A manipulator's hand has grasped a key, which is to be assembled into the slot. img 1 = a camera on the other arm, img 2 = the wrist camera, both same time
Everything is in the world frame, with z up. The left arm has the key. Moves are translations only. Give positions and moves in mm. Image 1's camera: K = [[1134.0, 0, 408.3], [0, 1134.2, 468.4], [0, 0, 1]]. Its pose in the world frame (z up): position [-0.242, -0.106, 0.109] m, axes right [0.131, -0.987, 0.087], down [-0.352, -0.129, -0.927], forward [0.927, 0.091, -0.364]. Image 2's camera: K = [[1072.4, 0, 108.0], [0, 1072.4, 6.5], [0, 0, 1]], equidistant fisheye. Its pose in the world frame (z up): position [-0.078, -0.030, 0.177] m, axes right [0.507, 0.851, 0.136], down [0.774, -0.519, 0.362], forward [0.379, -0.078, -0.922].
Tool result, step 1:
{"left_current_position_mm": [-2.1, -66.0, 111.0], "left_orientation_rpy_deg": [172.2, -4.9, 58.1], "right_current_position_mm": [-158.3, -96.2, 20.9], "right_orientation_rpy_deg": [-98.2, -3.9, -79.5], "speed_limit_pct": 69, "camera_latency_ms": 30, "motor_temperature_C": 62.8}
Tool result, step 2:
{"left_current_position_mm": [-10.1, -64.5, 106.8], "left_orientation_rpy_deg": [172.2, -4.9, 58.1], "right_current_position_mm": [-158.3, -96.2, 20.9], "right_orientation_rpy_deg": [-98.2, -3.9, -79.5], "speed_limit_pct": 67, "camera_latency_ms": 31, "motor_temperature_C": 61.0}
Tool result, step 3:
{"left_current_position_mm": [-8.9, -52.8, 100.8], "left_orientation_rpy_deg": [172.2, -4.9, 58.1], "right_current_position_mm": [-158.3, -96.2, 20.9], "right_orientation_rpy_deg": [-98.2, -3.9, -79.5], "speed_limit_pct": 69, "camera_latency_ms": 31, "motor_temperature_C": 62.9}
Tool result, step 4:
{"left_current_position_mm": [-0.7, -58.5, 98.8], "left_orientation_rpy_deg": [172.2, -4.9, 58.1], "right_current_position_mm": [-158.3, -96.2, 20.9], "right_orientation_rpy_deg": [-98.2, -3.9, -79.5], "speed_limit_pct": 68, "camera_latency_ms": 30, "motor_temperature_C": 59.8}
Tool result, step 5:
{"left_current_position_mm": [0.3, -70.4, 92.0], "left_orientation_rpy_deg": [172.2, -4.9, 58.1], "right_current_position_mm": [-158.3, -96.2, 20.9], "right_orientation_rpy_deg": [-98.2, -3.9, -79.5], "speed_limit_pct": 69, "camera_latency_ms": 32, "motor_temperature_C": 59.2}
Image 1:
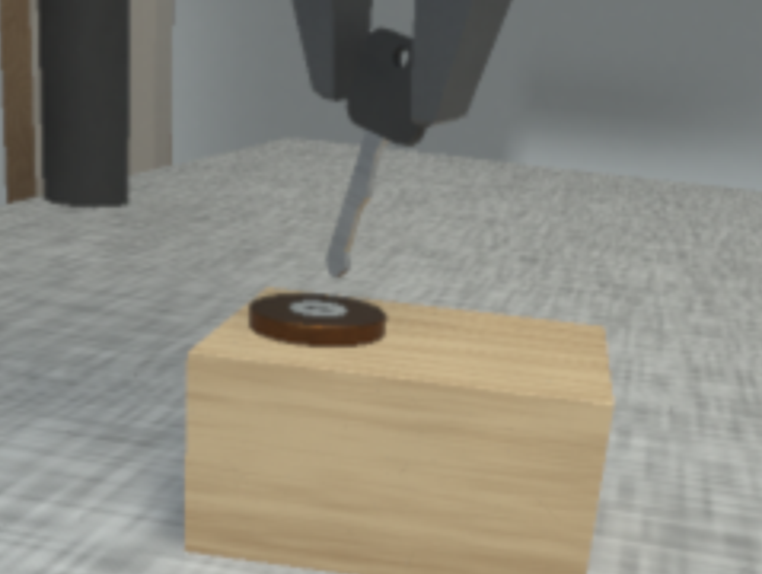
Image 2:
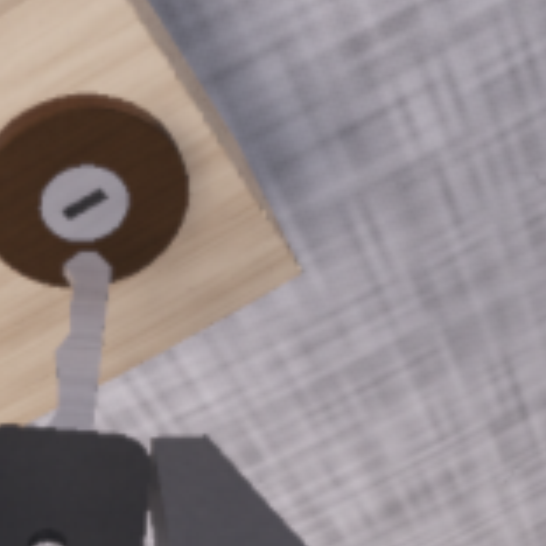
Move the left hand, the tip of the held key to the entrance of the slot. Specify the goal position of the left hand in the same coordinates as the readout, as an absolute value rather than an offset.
[-3.3, -68.0, 85.2]
